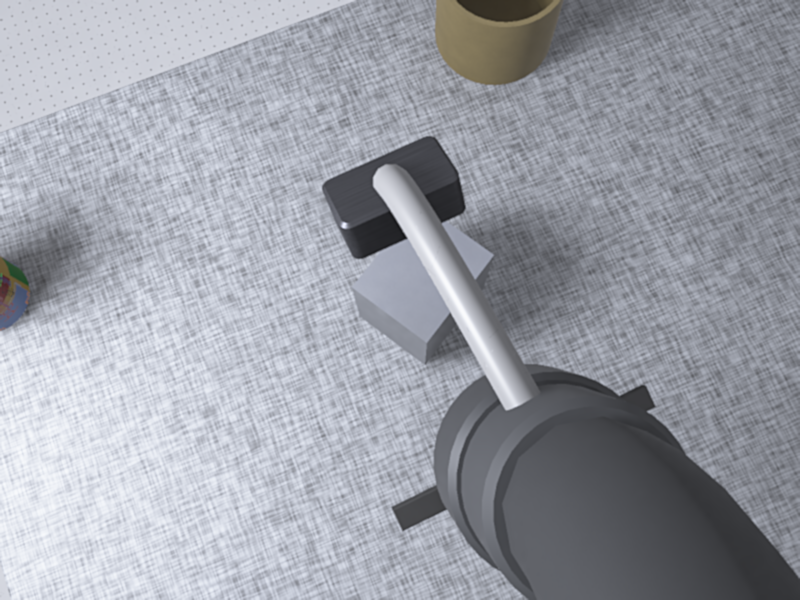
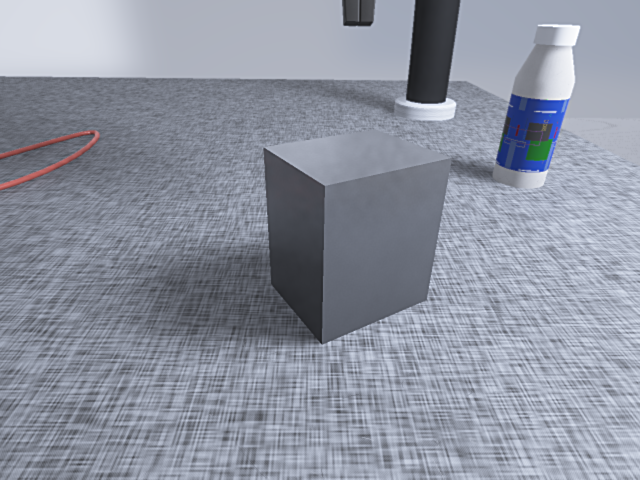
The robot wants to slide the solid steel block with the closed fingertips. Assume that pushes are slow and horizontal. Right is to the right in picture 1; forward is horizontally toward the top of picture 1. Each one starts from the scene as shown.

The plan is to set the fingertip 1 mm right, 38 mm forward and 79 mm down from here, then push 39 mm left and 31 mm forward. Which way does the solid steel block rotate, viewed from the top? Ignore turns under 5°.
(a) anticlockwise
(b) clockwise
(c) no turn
b

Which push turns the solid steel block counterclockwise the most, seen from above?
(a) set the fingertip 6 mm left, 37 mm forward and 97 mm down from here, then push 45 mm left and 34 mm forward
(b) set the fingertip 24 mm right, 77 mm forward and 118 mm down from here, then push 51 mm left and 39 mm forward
(b)

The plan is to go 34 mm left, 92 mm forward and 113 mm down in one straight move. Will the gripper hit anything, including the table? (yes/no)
yes

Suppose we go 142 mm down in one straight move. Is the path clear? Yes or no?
No

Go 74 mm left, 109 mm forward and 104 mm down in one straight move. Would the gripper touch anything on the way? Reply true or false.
true
